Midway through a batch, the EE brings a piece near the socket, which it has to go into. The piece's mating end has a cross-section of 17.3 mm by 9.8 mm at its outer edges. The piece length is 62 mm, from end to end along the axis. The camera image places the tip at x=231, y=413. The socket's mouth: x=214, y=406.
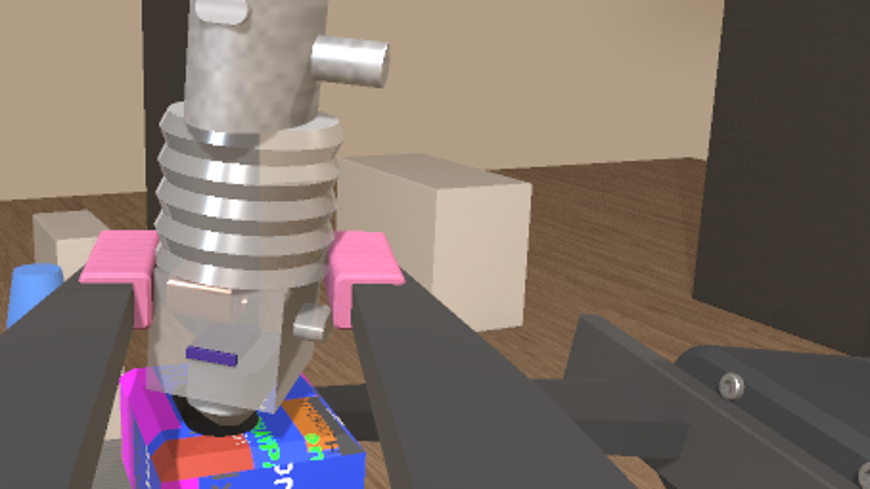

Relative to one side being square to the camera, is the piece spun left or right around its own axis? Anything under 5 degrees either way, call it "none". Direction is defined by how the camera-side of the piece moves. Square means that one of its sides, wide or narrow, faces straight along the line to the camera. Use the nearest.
Left
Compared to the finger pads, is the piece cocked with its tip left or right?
Left
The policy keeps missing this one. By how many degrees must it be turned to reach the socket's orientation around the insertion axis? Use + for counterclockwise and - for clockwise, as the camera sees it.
33°
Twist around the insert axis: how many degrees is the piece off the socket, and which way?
33°, clockwise
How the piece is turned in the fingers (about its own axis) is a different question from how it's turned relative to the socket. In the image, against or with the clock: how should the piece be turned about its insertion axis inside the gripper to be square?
against the clock
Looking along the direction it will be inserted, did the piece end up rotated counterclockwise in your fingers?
No
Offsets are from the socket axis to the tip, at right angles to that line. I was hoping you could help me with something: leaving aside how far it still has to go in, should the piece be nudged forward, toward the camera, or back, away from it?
back
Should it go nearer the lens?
No
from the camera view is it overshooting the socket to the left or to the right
to the right
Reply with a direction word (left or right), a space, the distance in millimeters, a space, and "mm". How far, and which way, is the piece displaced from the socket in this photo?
right 2.2 mm
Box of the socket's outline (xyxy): [172, 380, 258, 436]
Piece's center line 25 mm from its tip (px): x=244, y=235
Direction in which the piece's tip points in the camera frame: [-0.09, 0.95, 0.29]
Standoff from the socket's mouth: 0.6 mm
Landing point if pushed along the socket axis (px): x=231, y=416
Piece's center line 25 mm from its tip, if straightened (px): x=231, y=236
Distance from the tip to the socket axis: 3.8 mm
